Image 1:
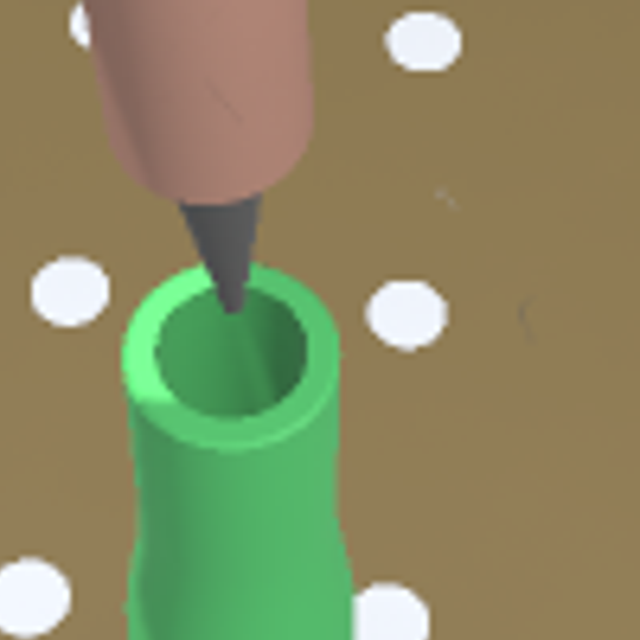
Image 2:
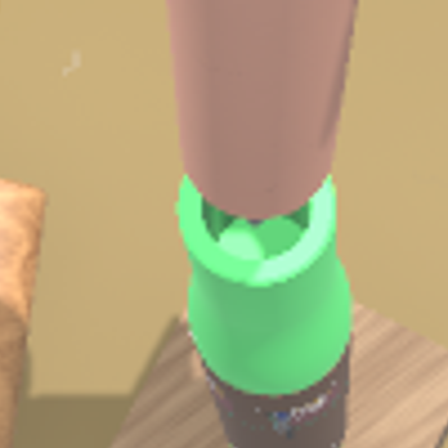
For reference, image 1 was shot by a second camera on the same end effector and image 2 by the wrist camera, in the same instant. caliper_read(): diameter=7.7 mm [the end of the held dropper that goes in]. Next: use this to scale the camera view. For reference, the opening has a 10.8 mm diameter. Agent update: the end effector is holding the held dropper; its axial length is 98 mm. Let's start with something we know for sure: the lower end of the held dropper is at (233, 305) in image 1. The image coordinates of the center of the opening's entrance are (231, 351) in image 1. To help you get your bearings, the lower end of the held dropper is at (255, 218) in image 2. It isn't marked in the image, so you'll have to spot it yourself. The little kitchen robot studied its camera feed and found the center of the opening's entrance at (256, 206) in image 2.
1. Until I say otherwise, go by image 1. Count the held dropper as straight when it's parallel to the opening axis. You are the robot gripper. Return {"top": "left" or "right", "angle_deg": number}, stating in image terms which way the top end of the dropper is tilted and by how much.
{"top": "left", "angle_deg": 3}
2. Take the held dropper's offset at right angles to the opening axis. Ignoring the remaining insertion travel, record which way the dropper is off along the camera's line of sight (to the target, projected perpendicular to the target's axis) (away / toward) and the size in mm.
Away, 2.0 mm
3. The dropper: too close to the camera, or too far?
Too far
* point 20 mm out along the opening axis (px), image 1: (225, 191)
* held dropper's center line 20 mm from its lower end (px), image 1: (212, 141)
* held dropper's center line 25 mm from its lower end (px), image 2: (257, 136)
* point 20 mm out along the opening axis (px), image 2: (248, 143)
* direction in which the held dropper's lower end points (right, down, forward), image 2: [-0.09, 0.16, 0.98]
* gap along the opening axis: 0.28 cm
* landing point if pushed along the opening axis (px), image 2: (256, 226)
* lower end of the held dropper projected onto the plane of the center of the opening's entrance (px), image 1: (234, 326)
